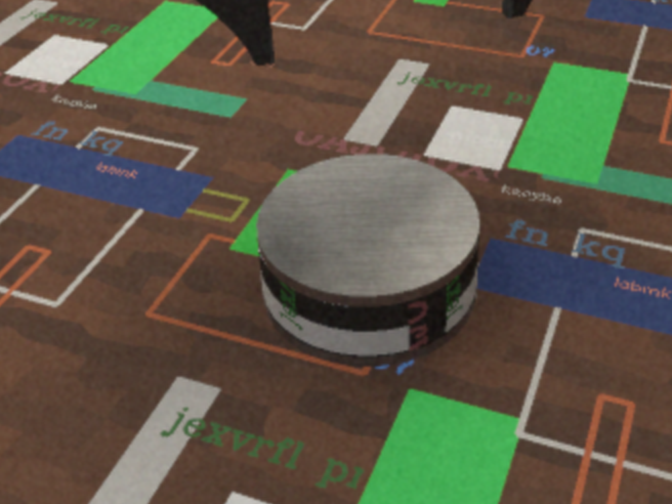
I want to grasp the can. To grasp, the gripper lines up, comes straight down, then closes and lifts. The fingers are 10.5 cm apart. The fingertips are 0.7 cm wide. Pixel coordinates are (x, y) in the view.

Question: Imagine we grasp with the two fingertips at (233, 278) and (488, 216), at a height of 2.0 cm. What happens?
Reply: It's held firmly, and lifts cleanly.
